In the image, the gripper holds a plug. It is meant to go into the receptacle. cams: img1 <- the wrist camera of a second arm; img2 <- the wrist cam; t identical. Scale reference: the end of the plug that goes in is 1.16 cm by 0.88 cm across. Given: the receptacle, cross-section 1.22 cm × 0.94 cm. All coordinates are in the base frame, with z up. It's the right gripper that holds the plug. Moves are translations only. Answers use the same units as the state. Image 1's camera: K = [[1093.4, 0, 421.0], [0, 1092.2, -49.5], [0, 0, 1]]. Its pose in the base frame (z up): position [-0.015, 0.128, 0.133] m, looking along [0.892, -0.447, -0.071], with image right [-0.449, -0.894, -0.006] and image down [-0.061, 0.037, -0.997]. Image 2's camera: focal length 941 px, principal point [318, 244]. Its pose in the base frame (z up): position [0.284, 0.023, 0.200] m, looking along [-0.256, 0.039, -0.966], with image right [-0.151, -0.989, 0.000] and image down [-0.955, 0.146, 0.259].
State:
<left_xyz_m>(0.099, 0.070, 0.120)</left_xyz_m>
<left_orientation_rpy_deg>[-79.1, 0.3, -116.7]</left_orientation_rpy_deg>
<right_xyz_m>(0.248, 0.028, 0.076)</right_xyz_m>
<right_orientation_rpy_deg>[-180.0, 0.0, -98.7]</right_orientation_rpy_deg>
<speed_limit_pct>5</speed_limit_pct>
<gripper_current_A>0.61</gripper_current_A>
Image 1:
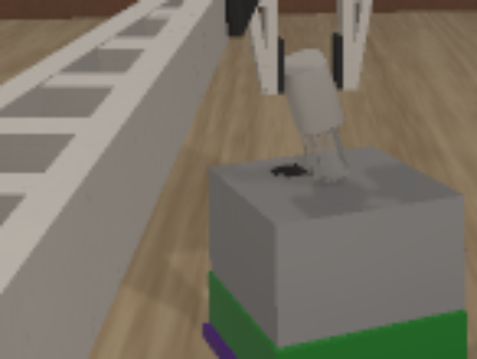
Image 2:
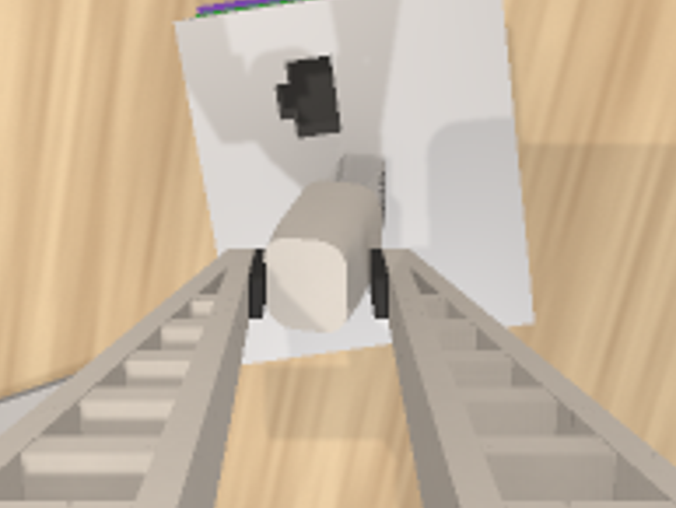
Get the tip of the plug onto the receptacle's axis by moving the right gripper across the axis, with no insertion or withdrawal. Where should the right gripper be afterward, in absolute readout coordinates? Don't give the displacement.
(0.263, 0.034, 0.076)
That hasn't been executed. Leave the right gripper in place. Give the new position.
(0.248, 0.028, 0.076)
